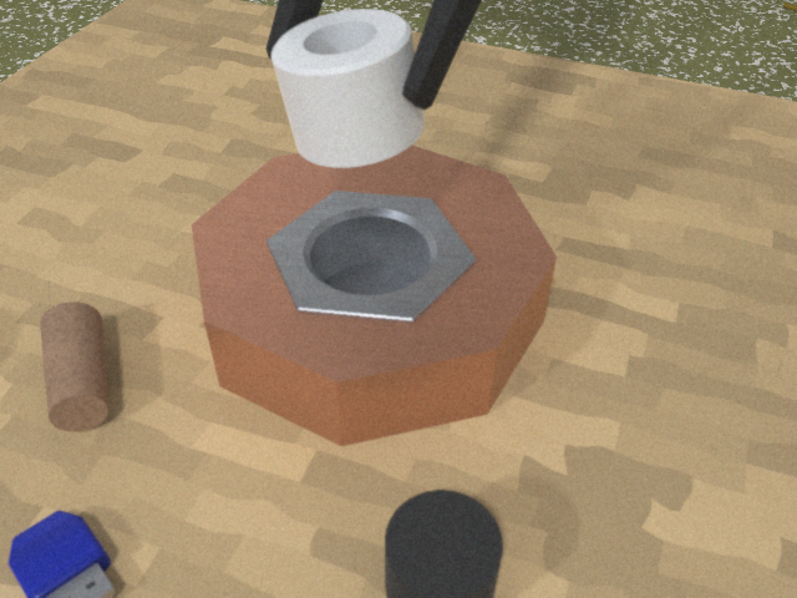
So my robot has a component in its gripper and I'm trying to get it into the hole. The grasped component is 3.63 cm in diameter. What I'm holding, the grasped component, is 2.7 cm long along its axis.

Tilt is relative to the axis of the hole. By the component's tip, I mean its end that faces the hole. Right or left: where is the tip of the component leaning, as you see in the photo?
right
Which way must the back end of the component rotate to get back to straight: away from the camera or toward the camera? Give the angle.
Toward the camera, 2.7°
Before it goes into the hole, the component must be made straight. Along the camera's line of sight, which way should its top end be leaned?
Toward the camera
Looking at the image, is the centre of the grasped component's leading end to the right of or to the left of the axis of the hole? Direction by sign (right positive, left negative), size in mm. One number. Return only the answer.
-2
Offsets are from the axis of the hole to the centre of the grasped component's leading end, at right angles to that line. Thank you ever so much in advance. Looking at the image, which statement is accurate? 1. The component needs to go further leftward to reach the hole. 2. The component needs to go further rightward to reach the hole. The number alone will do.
2
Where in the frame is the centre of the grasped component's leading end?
[360, 131]
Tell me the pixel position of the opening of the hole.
[370, 248]
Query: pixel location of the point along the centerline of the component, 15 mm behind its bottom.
[349, 81]
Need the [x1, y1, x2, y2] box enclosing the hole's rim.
[309, 211, 430, 290]
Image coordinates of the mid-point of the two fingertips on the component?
[345, 83]
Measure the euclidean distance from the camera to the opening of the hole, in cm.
24.9 cm
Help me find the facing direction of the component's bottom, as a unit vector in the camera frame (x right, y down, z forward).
[0.16, 0.73, 0.66]
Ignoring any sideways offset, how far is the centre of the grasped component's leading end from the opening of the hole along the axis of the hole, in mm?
44 mm
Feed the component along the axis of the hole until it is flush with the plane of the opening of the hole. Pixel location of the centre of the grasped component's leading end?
[364, 251]
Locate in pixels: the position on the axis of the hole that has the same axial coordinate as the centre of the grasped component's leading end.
[367, 128]
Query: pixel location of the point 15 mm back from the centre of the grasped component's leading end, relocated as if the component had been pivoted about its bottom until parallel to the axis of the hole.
[358, 81]
